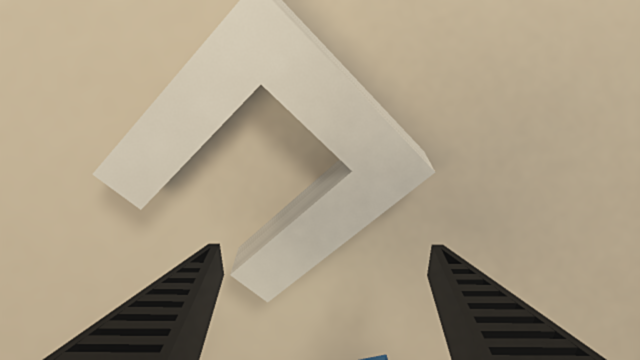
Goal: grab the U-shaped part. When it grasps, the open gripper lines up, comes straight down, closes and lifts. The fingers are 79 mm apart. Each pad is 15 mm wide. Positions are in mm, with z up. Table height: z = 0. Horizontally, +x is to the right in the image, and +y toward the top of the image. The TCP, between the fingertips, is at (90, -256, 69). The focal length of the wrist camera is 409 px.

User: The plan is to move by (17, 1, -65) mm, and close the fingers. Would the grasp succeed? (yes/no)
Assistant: yes

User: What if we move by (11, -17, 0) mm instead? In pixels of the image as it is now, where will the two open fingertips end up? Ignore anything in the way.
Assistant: (253, 293) and (450, 294)

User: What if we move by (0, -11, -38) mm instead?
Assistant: (242, 227) and (408, 227)

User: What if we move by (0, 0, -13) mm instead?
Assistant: (229, 239) and (422, 240)

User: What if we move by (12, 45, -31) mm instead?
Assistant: (257, 121) and (455, 121)

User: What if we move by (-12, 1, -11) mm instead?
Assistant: (197, 241) and (392, 241)

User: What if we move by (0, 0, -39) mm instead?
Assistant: (241, 206) and (410, 207)
